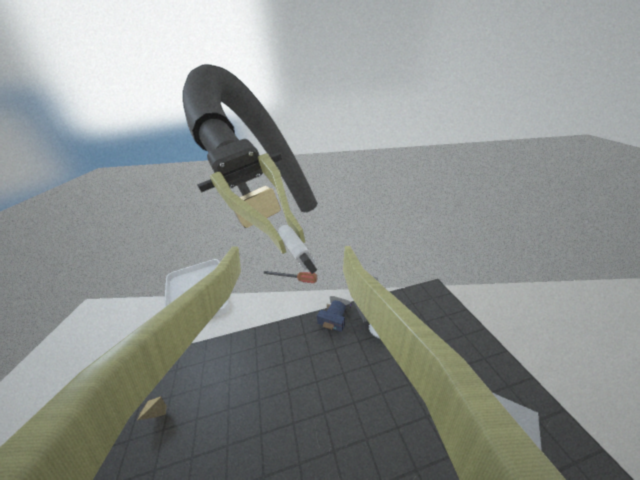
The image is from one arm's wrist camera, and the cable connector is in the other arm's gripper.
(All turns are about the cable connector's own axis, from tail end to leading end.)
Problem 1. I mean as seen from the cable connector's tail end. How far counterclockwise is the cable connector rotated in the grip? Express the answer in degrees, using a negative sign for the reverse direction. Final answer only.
-13
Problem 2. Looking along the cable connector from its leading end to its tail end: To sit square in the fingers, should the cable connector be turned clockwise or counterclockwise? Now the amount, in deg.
13 degrees clockwise
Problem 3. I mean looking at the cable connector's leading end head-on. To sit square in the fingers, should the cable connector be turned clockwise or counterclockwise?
clockwise
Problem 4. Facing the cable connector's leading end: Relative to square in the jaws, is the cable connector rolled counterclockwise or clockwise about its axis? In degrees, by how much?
13 degrees counterclockwise
